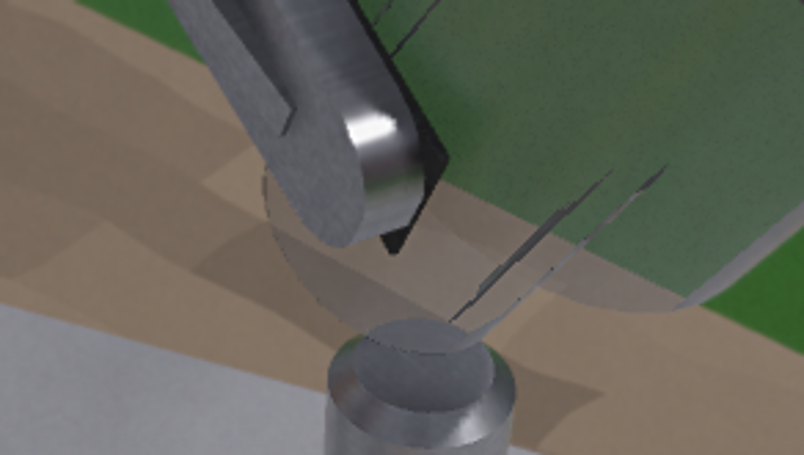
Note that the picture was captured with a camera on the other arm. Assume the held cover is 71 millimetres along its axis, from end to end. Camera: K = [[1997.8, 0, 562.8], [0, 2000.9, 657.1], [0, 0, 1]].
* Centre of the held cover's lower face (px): [388, 231]
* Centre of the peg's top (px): [424, 364]
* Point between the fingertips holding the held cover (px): [676, 121]
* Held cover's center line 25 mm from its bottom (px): [575, 33]
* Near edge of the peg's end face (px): [420, 412]
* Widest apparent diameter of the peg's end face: 141 px
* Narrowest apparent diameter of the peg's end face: 93 px
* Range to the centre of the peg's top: 16.4 cm
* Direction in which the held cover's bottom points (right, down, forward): [-0.57, 0.37, 0.73]
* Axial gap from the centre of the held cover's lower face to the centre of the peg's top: 12.5 mm
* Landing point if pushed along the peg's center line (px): [379, 355]

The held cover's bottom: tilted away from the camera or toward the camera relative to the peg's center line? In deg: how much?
Away, 13°

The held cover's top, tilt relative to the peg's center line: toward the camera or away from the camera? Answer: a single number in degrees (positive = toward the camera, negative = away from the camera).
13

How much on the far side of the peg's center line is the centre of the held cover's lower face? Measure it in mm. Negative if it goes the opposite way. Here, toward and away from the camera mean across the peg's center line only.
0.5

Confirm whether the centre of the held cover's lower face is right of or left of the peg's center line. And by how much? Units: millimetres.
Left, 3.7 mm

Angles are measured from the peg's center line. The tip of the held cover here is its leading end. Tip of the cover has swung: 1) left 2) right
1

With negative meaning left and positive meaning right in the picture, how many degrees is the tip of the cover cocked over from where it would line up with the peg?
-27°
